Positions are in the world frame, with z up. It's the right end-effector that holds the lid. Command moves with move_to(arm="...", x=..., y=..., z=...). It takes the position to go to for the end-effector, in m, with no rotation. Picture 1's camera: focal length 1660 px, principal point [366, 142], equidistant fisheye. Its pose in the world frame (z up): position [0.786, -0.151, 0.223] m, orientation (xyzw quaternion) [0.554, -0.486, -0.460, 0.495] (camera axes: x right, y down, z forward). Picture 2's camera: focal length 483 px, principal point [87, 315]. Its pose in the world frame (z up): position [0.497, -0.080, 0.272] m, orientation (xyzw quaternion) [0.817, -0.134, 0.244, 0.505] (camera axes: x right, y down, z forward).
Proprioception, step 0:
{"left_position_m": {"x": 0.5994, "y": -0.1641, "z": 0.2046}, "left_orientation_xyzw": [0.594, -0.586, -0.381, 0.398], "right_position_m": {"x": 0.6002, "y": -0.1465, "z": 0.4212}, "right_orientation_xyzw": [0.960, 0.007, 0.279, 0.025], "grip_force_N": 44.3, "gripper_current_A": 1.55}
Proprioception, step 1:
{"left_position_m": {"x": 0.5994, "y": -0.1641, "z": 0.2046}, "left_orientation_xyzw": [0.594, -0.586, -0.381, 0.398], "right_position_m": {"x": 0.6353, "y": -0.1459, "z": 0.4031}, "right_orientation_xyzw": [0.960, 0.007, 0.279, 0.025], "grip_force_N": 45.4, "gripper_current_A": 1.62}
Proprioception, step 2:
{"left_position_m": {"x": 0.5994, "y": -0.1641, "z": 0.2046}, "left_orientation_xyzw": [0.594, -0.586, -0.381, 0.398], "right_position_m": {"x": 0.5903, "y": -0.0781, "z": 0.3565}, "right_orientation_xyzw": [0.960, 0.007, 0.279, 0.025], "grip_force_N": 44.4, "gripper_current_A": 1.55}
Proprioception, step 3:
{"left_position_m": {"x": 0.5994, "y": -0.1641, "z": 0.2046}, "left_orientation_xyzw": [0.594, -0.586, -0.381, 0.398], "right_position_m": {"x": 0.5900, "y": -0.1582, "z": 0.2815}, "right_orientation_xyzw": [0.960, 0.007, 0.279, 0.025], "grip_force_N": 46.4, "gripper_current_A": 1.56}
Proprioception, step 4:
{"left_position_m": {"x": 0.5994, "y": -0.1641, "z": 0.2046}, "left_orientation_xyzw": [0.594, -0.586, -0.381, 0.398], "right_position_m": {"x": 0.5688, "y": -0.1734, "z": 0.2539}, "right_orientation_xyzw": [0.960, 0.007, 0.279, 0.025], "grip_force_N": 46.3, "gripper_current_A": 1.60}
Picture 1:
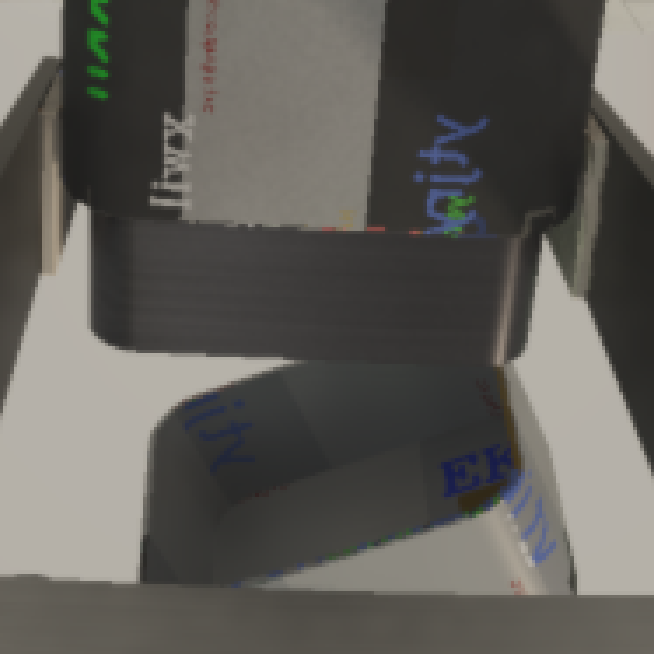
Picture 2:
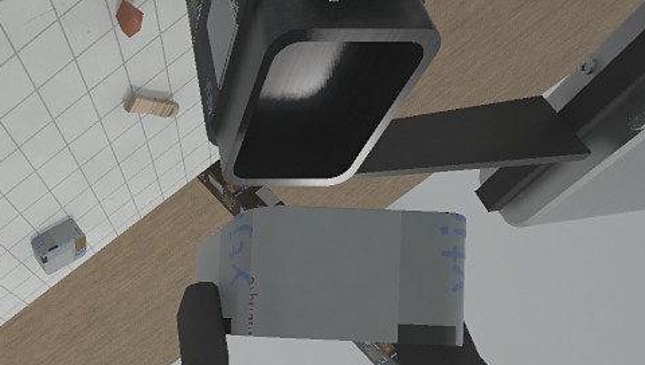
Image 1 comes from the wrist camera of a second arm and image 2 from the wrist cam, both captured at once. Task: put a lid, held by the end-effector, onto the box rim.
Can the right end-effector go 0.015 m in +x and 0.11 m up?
move_to(arm="right", x=0.5838, y=-0.1734, z=0.3639)
